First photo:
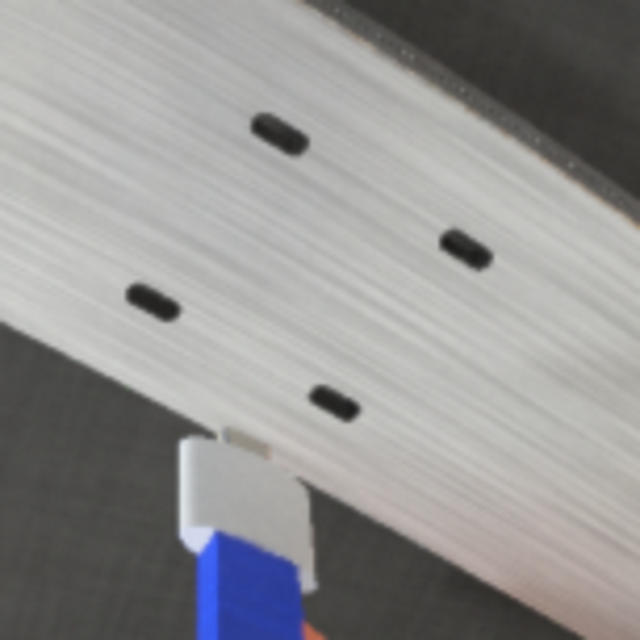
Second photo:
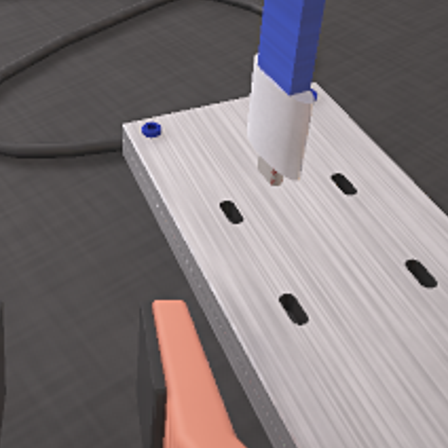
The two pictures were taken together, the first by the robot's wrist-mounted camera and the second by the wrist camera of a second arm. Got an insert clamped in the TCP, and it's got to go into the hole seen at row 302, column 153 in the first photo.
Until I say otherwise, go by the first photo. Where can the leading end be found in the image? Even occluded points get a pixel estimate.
(244, 442)
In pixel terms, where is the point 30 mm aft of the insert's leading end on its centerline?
(251, 623)
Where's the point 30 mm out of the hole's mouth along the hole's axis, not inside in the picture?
(148, 450)
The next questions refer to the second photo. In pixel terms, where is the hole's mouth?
(231, 212)
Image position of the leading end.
(269, 175)
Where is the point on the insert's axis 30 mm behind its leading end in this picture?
(290, 23)
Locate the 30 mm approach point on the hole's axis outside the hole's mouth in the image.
(243, 90)
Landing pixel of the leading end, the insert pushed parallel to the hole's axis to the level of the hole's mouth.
(258, 252)
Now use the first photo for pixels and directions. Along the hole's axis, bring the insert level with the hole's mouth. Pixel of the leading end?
(239, 347)
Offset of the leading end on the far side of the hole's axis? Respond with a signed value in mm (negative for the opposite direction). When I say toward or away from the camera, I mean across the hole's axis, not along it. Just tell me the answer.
6
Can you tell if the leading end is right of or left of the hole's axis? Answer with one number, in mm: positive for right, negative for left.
10
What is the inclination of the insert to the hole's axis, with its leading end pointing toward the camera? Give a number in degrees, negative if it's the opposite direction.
0
